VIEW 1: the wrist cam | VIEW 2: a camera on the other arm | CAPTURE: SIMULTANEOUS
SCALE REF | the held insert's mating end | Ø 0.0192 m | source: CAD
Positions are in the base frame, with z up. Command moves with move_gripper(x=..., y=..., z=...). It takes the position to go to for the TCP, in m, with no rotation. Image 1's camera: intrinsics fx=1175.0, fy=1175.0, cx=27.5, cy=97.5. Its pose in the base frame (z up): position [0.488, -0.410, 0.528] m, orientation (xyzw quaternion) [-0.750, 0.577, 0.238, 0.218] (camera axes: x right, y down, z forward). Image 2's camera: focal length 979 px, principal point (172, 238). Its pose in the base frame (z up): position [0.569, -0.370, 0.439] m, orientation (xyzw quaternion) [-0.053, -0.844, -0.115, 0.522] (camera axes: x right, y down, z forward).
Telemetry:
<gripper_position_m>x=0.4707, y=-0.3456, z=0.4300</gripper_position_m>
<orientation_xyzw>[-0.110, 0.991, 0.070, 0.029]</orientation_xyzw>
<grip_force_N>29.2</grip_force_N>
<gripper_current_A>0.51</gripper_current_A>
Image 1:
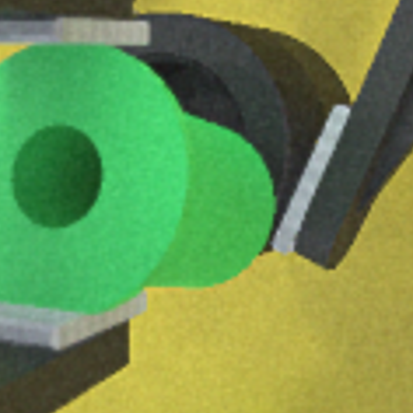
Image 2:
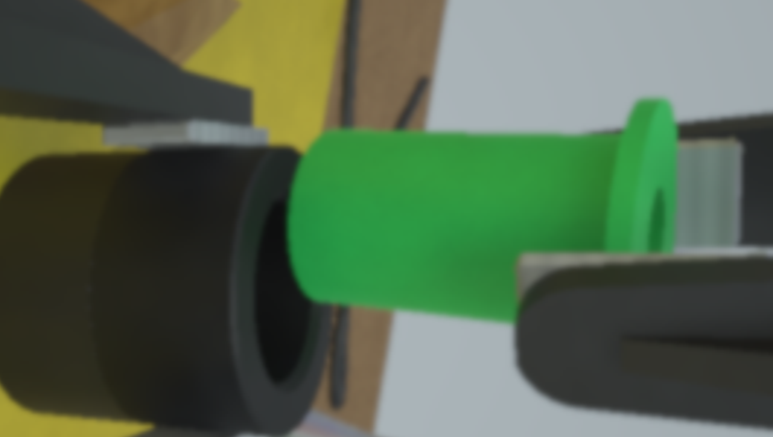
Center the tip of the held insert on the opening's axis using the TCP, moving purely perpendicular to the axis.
move_gripper(x=0.4758, y=-0.3383, z=0.4311)
